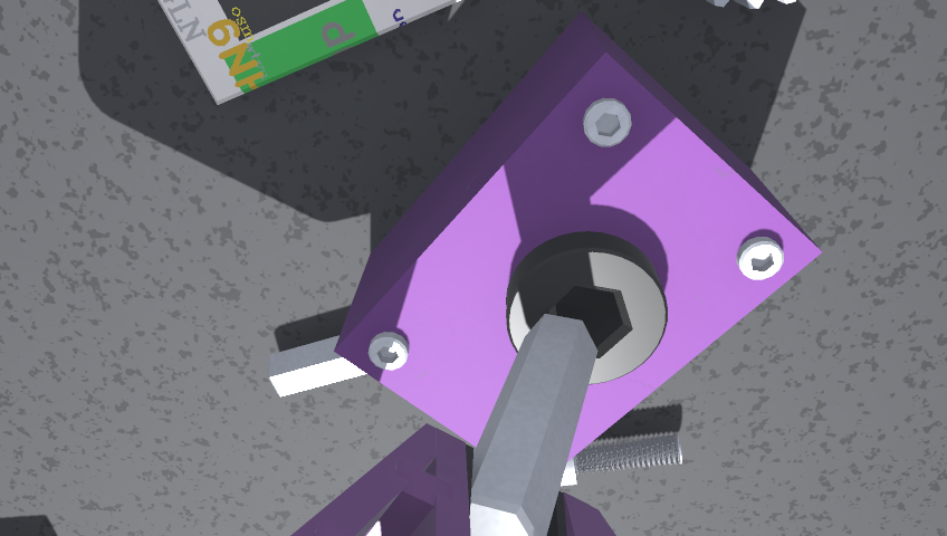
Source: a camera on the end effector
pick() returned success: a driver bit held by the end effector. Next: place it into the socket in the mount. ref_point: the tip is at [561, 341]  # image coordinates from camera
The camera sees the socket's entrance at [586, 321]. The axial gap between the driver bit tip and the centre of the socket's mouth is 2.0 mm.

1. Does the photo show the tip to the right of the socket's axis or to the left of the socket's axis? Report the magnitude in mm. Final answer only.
left, 3.4 mm
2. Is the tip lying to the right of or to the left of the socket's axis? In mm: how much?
left, 3.4 mm
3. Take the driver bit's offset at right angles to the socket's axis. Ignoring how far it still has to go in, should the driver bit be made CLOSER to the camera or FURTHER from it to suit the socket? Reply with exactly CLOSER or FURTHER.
CLOSER
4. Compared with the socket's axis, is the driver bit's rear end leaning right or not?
no
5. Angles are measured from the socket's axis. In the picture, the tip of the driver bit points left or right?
right
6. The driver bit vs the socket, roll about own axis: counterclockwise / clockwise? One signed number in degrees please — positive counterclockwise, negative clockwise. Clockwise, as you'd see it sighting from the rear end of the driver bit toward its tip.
8
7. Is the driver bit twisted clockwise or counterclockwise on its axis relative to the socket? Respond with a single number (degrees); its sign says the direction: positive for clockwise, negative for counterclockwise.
-8
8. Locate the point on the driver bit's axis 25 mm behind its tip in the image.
[509, 487]
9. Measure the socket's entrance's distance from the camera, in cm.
9.2 cm
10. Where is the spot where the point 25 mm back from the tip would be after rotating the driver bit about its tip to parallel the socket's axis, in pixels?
[579, 490]
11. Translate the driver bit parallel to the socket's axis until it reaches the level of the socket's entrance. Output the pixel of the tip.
[560, 332]
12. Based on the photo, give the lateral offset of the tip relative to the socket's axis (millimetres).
3.6 mm
